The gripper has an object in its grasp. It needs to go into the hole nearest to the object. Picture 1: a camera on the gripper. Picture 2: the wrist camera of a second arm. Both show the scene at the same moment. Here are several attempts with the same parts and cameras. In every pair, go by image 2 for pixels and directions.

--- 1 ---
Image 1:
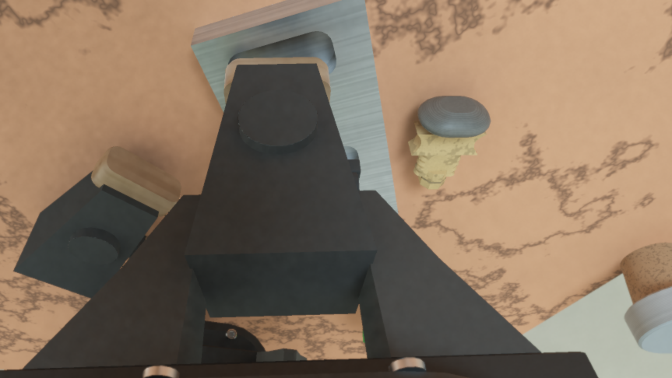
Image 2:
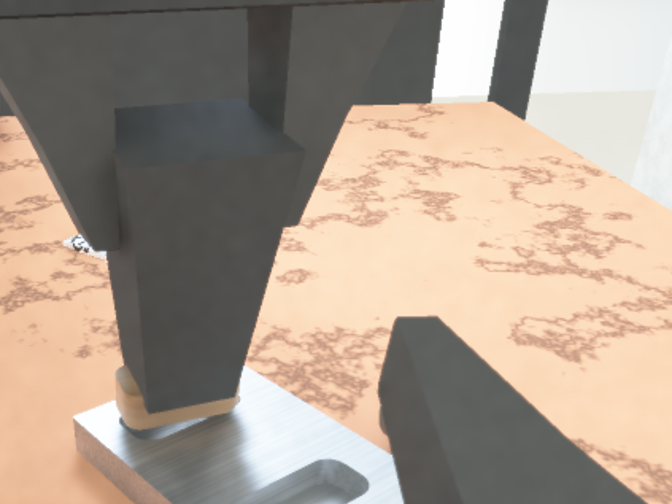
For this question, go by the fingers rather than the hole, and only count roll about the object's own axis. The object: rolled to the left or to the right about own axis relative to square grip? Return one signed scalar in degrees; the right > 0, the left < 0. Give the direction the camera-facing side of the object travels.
0.0
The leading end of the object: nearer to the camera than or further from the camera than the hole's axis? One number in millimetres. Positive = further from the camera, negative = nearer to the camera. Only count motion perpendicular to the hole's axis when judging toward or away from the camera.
-2.3
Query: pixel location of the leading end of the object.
(177, 405)
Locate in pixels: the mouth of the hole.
(180, 408)

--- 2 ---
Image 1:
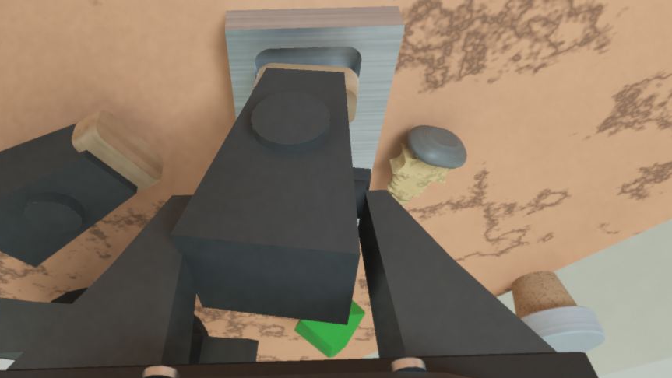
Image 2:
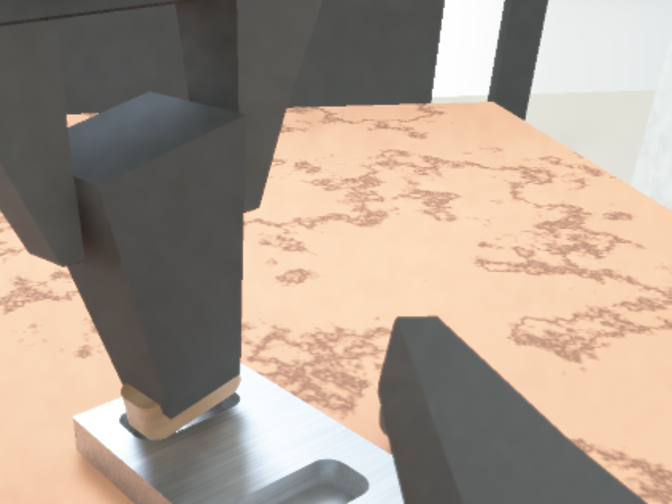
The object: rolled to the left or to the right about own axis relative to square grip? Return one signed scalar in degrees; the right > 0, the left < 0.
2.0
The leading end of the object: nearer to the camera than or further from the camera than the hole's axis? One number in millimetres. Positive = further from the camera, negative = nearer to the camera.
-2.0
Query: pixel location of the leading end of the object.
(186, 403)
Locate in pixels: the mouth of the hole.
(180, 408)

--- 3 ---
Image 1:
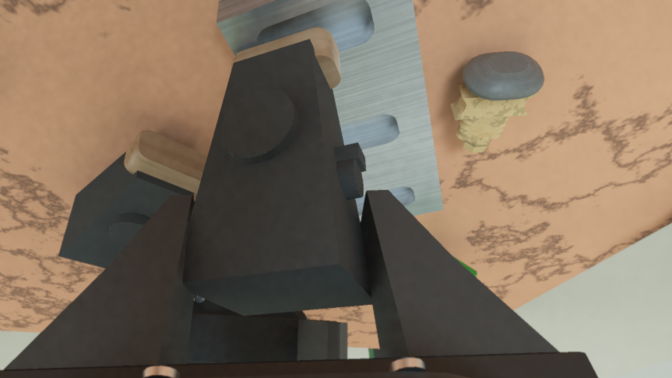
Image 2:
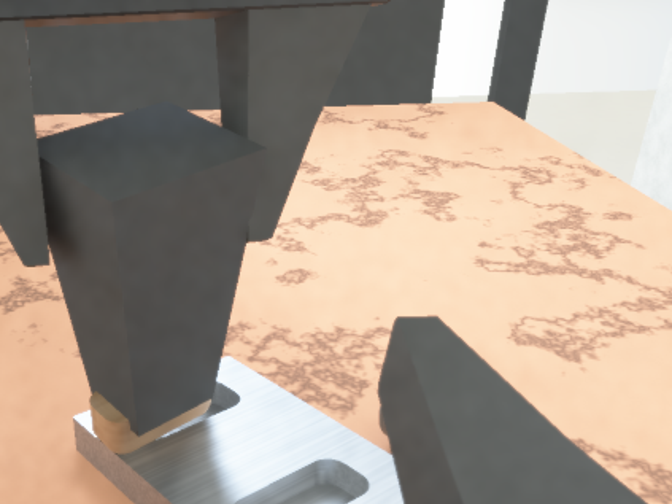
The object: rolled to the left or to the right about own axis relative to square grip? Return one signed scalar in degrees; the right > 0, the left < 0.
22.6
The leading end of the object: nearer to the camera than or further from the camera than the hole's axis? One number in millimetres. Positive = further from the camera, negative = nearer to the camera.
-6.7
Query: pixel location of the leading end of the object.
(152, 418)
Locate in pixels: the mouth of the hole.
(180, 408)
